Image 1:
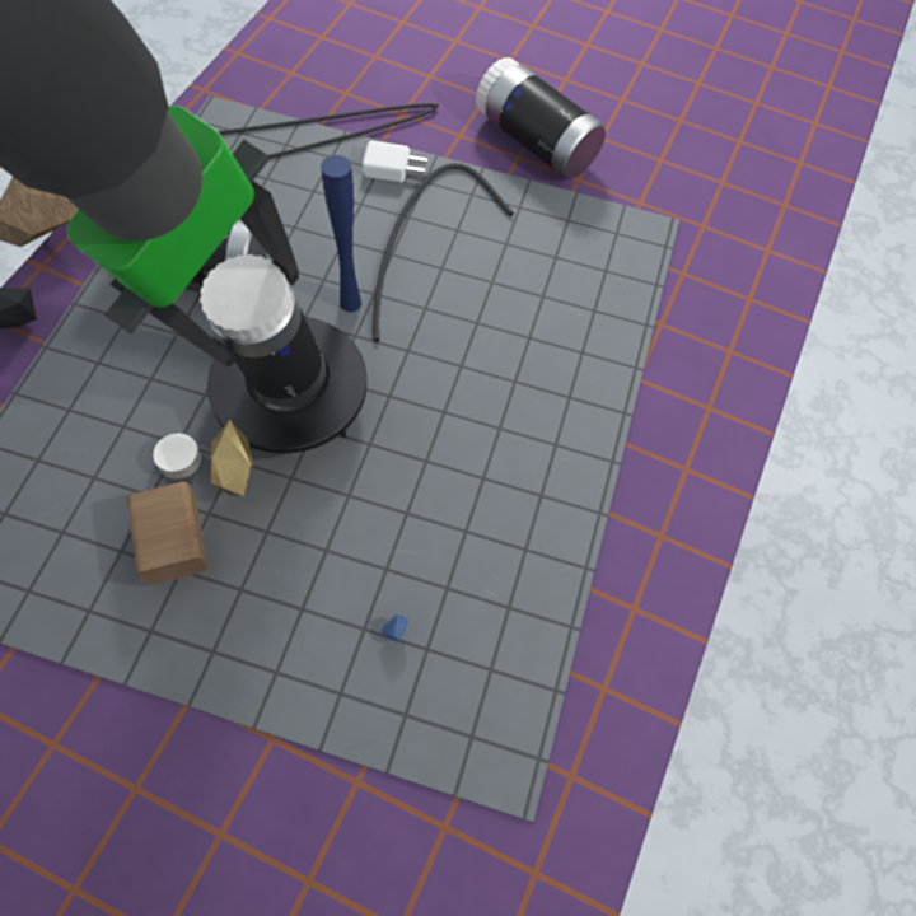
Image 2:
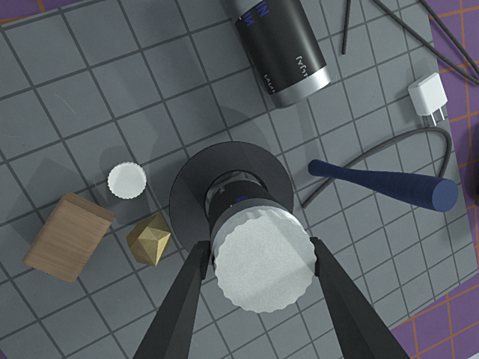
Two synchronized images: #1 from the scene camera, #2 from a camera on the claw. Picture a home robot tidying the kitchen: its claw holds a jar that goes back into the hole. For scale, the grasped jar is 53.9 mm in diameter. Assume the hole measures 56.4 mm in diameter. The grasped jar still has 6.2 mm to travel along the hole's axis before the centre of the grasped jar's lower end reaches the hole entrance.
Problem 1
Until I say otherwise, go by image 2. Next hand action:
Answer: Swing the jar's rear end 9 deg right, pivoting on its leading end. Shift the jar 3 mm up in the image. Then push it straight in.

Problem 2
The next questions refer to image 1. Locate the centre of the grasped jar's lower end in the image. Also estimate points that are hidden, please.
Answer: [288, 373]

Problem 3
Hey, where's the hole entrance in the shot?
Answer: [287, 375]

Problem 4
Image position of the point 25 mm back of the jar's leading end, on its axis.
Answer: [279, 357]

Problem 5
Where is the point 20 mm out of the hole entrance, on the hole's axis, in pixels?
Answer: [283, 360]

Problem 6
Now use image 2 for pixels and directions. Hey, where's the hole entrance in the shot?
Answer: [237, 203]

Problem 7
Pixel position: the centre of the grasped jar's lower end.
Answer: [239, 208]

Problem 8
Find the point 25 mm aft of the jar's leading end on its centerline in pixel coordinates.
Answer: [243, 216]

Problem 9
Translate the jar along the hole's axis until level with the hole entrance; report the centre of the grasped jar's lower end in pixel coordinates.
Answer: [237, 206]

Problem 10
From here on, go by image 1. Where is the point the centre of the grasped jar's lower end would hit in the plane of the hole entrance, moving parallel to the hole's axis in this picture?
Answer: [289, 377]

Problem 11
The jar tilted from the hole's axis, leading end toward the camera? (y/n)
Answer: No

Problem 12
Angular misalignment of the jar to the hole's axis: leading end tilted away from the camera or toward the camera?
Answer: Away
